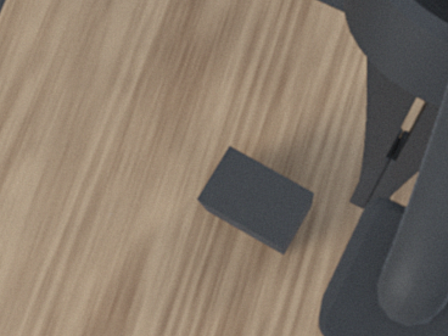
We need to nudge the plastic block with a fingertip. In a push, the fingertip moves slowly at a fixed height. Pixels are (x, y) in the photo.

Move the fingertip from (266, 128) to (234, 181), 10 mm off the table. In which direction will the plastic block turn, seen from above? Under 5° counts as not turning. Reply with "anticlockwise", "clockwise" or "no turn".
anticlockwise
